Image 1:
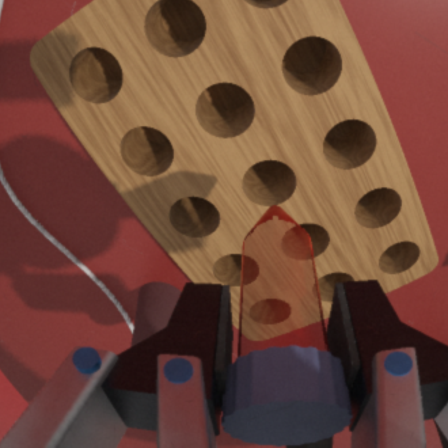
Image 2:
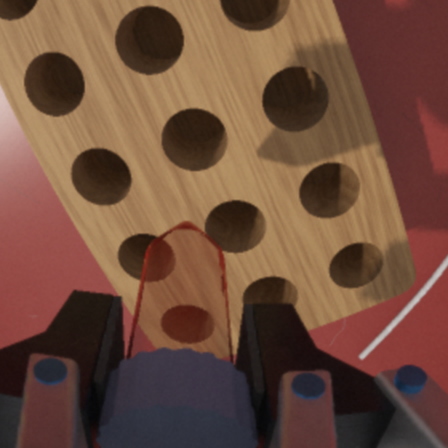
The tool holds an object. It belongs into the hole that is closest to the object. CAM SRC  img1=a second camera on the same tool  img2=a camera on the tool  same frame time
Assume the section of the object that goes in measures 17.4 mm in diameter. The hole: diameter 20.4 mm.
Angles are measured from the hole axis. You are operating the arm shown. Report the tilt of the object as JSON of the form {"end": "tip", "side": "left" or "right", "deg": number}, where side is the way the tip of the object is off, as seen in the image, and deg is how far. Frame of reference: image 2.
{"end": "tip", "side": "left", "deg": 2}

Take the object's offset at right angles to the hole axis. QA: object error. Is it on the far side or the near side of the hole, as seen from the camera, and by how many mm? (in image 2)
Far side, 11.3 mm

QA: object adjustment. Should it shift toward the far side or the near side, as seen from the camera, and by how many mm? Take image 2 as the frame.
Near side, 11.3 mm

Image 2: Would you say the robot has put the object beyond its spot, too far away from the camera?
Yes
